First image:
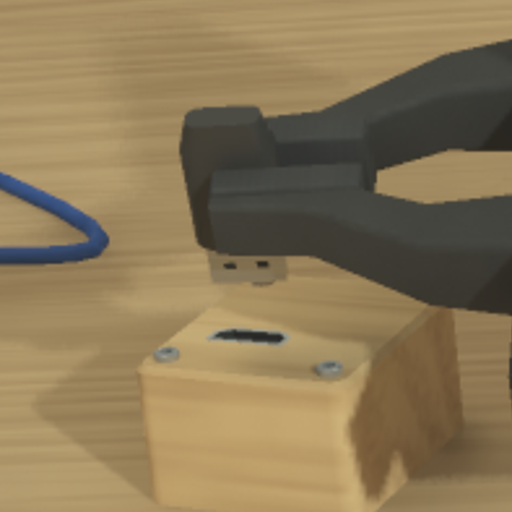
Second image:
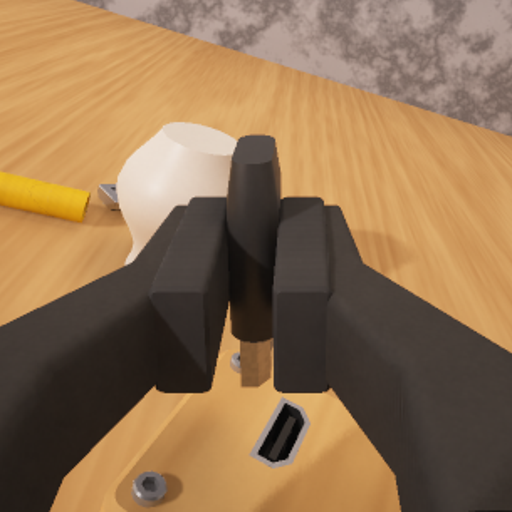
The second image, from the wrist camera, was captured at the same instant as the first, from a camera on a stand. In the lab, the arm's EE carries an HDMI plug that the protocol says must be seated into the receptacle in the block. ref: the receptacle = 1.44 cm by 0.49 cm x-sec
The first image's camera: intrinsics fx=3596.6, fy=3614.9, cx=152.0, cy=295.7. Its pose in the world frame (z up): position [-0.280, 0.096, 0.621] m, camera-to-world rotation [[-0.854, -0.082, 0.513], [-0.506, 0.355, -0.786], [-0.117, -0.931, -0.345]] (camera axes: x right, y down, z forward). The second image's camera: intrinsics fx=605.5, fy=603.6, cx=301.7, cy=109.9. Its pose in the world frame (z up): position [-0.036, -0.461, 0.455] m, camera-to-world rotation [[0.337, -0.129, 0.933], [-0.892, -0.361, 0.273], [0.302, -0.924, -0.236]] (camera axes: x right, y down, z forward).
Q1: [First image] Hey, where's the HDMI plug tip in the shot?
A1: (250, 275)
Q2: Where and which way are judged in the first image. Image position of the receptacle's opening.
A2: (250, 336)
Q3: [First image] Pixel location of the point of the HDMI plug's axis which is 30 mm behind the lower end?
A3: (227, 145)
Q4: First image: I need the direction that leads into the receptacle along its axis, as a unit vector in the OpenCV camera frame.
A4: [0.12, 0.93, 0.35]
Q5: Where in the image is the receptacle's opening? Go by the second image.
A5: (284, 433)
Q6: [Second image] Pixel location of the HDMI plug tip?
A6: (258, 358)
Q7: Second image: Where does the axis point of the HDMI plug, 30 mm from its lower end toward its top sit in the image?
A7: (255, 189)
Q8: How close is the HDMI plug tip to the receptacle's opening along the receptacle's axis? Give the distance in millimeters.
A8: 15.6 mm
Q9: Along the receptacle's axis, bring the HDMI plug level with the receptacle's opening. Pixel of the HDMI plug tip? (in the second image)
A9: (232, 434)
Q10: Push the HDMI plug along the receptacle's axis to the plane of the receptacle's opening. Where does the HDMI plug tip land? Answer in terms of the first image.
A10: (259, 353)
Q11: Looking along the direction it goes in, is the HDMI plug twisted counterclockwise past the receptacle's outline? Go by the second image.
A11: Yes.
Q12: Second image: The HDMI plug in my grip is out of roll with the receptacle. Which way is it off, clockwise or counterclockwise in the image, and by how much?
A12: Counterclockwise, by 19°.
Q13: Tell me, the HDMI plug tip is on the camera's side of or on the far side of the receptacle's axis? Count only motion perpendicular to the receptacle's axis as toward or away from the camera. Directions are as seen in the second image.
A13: camera's side
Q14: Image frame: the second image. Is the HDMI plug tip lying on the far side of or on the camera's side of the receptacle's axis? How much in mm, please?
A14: camera's side, 4.8 mm
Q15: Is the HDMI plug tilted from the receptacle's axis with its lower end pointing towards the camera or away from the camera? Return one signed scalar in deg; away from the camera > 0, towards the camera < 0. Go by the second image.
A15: 4
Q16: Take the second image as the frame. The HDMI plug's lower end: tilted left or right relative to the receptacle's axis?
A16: right
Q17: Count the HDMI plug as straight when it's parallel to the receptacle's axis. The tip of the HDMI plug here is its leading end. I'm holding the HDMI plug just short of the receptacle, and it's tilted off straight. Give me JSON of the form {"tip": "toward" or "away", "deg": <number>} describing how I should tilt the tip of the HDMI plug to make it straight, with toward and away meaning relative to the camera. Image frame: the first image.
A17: {"tip": "toward", "deg": 17}
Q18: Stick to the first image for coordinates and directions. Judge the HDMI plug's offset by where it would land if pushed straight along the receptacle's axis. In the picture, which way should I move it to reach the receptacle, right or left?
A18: left
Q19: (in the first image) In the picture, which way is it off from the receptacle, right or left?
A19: right
